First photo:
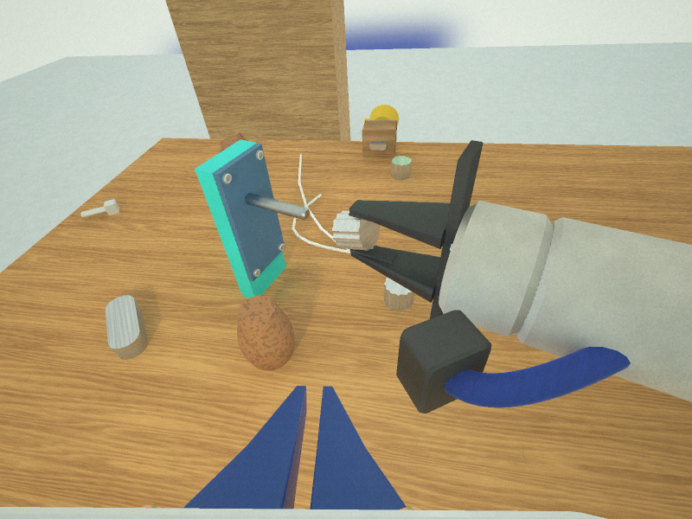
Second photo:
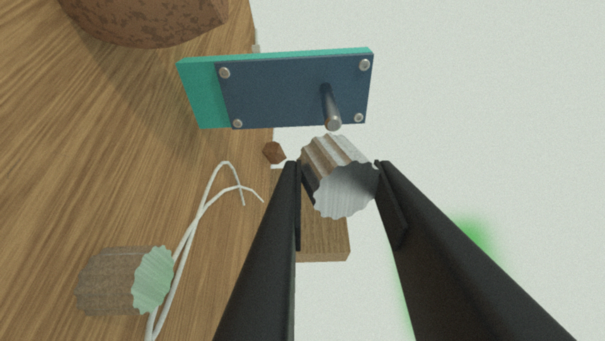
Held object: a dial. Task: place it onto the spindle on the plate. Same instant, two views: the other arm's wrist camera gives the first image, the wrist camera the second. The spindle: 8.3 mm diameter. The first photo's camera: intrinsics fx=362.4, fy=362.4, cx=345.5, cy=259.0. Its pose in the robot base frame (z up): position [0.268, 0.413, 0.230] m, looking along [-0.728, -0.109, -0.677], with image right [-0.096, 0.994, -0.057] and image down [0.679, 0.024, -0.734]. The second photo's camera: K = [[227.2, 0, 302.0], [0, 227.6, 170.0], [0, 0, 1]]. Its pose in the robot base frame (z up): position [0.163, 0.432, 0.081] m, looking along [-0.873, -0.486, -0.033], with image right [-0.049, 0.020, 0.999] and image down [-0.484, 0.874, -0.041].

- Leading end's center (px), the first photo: (343, 229)
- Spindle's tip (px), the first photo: (307, 214)
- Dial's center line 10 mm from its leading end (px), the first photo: (356, 230)
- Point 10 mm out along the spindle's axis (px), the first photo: (320, 217)
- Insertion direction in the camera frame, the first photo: [-0.89, -0.27, 0.37]
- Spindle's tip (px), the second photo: (333, 125)
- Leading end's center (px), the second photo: (325, 160)
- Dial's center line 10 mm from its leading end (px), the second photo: (335, 175)
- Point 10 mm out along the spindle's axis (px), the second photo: (335, 136)
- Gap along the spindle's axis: 26 mm
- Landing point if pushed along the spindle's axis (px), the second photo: (321, 128)
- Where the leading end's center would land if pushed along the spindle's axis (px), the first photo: (309, 220)
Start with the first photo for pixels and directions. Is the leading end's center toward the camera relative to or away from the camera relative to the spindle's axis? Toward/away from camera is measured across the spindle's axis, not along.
Away
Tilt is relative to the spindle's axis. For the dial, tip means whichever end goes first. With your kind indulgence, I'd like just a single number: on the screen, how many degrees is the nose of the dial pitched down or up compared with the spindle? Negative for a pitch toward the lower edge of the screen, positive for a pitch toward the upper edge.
-11°
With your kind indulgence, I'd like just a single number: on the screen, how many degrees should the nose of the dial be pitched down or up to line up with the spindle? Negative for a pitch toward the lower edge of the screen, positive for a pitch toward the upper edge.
+11°
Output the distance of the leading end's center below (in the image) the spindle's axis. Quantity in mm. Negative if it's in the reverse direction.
3
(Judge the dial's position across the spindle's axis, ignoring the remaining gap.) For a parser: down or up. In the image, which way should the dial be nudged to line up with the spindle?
up
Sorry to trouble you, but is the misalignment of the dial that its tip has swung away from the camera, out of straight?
Yes
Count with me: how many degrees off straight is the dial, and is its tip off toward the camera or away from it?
14 degrees, away from the camera.
